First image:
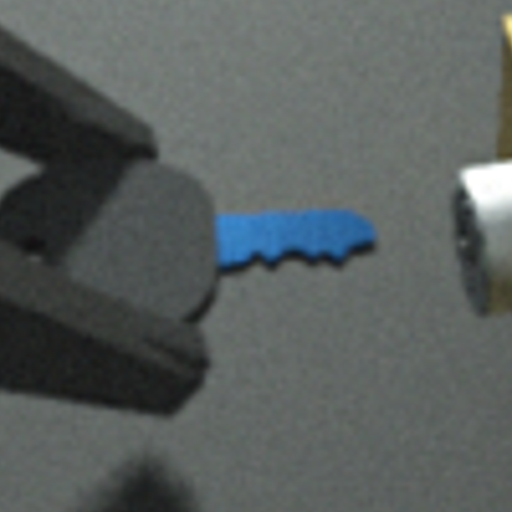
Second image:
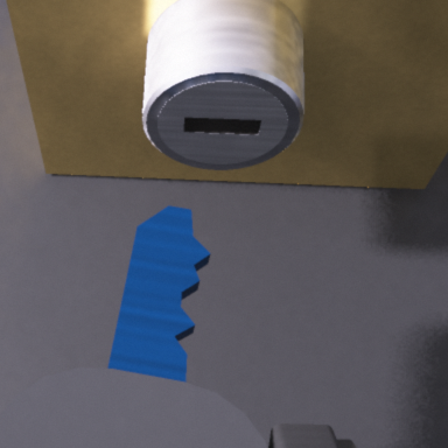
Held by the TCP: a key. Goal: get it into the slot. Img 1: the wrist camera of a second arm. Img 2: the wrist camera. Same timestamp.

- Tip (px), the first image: (375, 238)
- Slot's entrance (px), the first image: (468, 244)
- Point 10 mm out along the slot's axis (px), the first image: (385, 256)
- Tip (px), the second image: (179, 213)
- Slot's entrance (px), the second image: (221, 125)
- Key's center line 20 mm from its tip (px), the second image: (144, 393)
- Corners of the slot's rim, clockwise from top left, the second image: (184, 116), (261, 119), (258, 134), (183, 131)
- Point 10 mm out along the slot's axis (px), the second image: (219, 207)
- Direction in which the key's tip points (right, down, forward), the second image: [0.19, -0.94, 0.29]
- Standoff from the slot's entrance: 10.3 mm
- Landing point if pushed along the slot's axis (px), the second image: (183, 129)
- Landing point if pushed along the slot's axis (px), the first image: (459, 225)
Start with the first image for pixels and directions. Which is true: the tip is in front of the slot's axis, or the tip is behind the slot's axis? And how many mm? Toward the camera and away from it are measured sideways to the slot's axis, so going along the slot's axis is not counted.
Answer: Behind, 3.5 mm
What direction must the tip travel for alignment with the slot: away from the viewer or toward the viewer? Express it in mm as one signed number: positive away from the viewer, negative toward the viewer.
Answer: -3.5
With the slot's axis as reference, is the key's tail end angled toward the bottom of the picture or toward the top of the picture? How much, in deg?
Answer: Up, 4.9 deg
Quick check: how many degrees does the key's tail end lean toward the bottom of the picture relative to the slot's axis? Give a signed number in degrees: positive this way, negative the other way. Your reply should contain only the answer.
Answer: -4.9
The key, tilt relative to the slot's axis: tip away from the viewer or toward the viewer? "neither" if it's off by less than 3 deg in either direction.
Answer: Toward
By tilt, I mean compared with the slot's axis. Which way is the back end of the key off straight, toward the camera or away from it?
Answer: Away from the camera, by 4.9°.
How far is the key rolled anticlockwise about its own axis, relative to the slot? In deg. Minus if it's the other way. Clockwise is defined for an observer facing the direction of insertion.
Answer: -2.3
